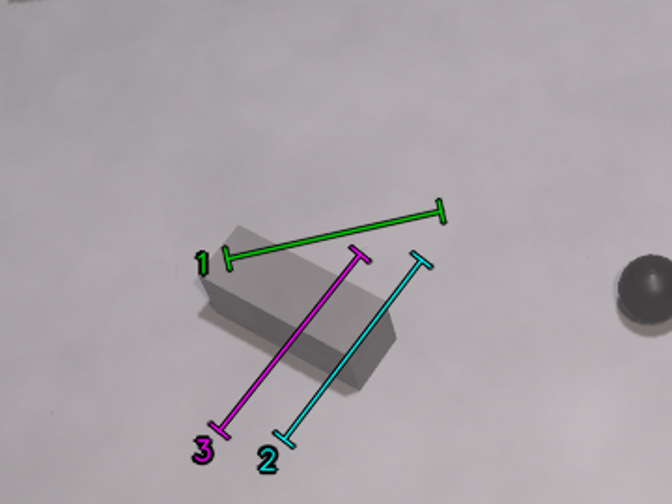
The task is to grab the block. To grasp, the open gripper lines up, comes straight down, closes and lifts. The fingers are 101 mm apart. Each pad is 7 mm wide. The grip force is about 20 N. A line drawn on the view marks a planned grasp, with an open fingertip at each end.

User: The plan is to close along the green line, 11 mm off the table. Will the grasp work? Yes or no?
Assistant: No
